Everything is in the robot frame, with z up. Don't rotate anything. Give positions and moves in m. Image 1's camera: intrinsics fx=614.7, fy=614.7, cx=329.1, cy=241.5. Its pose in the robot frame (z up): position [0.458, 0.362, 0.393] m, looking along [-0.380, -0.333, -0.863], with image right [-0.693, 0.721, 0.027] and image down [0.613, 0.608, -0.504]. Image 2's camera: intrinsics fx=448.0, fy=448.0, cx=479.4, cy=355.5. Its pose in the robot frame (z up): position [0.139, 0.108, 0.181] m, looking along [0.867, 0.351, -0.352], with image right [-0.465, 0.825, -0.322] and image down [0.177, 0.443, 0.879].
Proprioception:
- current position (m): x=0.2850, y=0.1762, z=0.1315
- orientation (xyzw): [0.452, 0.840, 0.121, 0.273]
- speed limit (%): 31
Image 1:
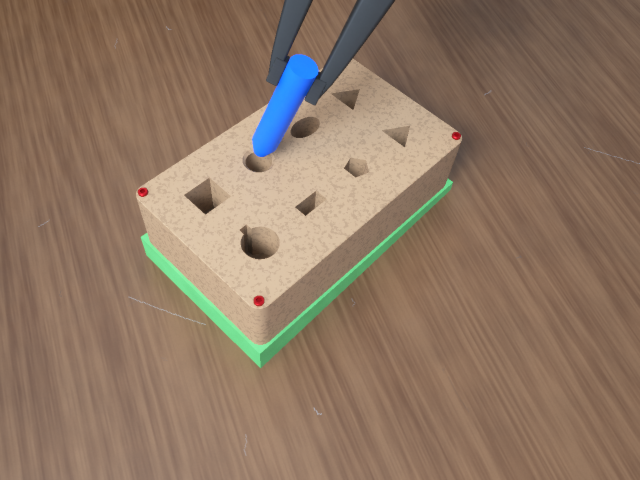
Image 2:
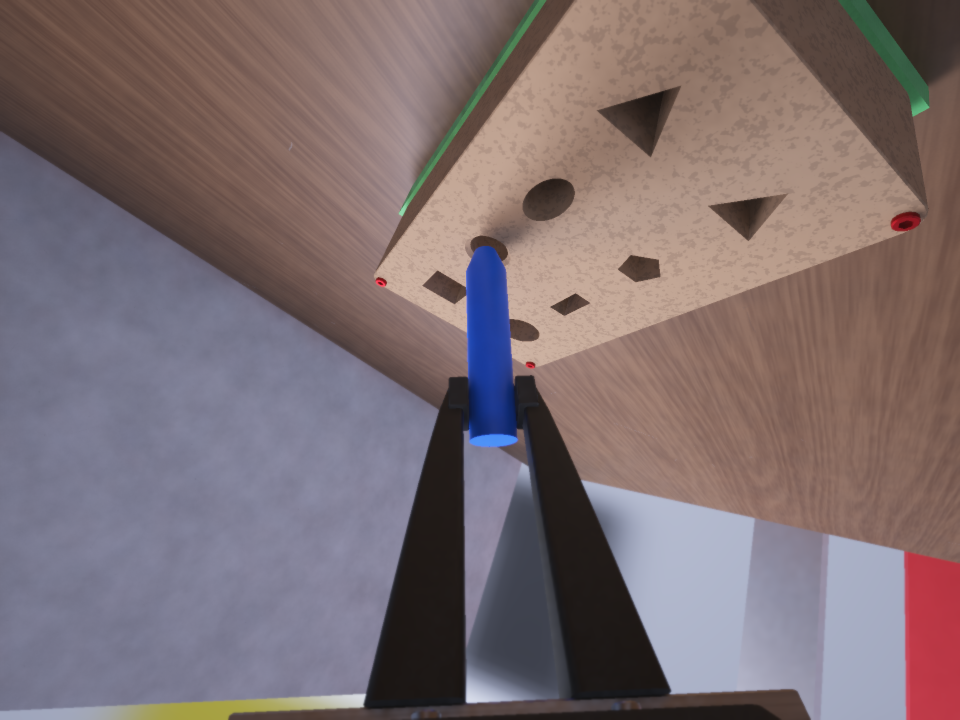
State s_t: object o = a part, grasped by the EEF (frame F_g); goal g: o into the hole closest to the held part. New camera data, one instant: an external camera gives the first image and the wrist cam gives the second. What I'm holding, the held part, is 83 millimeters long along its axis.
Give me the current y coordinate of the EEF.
0.1762 m
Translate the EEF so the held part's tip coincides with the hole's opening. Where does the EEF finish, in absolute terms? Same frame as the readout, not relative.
x=0.2890, y=0.1785, z=0.1279
